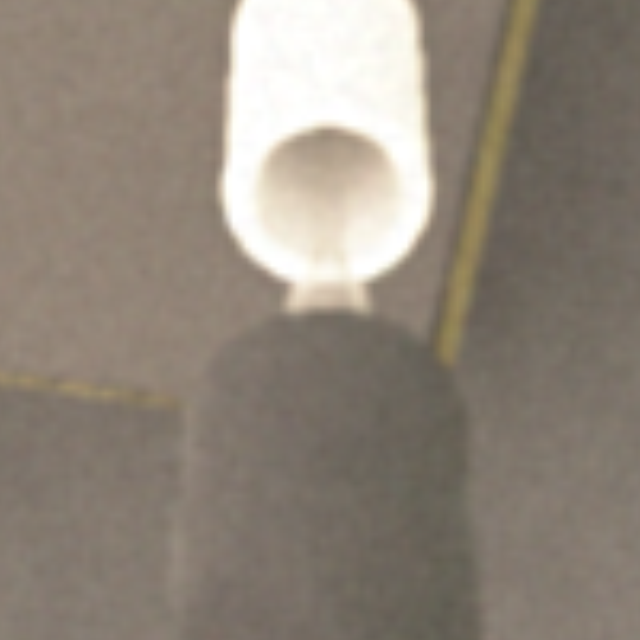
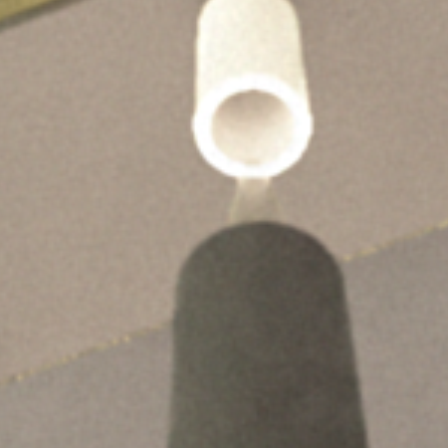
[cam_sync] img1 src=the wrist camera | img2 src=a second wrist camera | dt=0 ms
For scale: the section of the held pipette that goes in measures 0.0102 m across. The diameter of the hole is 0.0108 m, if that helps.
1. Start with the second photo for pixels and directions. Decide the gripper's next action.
It's lined up and straight, so guide it straight in.
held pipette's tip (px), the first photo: (328, 250)
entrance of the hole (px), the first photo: (327, 194)
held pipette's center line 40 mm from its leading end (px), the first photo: (325, 588)
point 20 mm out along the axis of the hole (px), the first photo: (328, 335)
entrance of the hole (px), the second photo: (252, 127)
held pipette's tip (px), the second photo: (253, 165)
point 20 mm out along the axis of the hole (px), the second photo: (256, 223)
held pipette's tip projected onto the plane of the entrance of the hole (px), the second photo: (252, 128)
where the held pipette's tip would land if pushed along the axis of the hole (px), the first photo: (328, 193)
